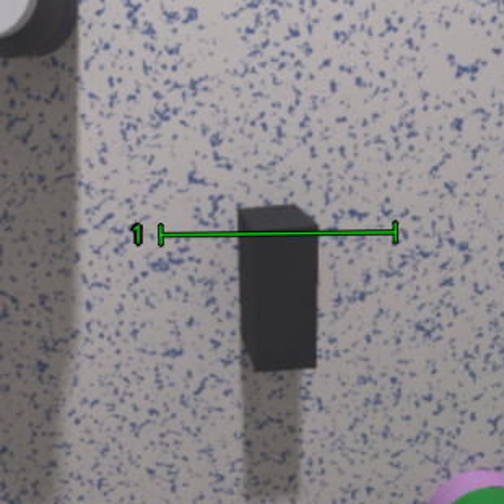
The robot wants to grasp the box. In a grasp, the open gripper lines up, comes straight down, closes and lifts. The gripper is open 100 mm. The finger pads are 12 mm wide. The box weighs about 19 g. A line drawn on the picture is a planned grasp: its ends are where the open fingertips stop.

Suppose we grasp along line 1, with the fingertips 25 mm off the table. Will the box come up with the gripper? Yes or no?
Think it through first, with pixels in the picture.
Open fingertips: [160, 234] and [395, 232]
Way in: clear.
The fingers overlap it by 20 mm from their tips.
Width at the pads: 26 mm
Once gripped, the pads press on it head-on.
Weight: about 19 g
Center of mass: [275, 285], 25 mm horizontally from the middle of where it's gripped
The pads can hold that.
Answer: Yes
